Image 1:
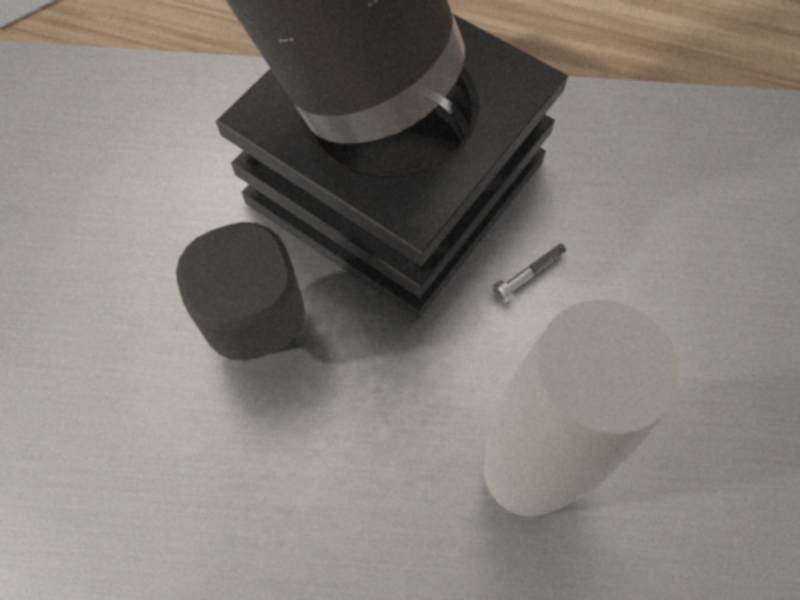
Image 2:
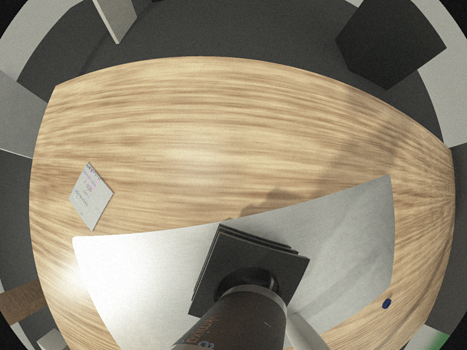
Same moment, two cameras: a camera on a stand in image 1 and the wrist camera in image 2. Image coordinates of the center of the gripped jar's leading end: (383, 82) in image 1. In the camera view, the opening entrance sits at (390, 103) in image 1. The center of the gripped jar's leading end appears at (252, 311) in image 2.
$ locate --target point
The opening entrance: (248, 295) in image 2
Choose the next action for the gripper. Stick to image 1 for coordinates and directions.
Tilt the gripped jar's back end 21° to the right and 11° toward the viewer, pivoting on its leading end. Shift the gripped jar 2 mm to the right and 5 mm away from the viewer. Then guide it straight in.
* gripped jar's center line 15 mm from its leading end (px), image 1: (362, 40)
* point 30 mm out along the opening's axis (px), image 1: (388, 30)
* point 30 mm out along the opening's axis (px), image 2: (256, 318)
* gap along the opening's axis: 15 mm
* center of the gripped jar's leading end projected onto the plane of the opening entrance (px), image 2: (248, 300)
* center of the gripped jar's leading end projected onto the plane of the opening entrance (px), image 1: (385, 116)
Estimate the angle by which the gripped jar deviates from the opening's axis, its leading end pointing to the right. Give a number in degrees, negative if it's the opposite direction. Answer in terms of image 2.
22
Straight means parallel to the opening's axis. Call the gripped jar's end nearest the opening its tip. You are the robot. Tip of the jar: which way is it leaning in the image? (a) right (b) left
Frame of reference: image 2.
a
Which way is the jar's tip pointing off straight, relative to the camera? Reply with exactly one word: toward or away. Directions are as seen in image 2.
away
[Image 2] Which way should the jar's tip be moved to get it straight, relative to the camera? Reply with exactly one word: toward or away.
toward
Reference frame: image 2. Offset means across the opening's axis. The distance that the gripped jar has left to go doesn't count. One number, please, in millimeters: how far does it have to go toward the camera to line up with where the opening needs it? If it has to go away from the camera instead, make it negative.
+5 mm
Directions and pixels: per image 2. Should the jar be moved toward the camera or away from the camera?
toward the camera
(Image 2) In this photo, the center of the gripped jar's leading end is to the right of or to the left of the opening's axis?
left
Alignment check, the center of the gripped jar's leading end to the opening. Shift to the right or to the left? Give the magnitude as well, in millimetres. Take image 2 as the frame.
right, 1 mm
